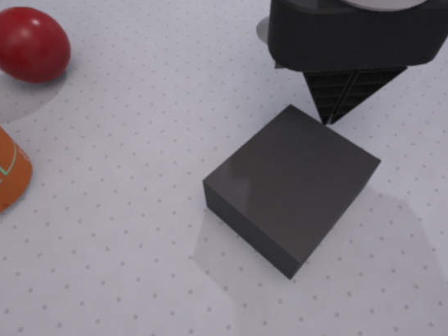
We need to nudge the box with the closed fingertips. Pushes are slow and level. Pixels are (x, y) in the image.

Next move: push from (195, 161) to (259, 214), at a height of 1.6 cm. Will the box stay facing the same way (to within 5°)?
No
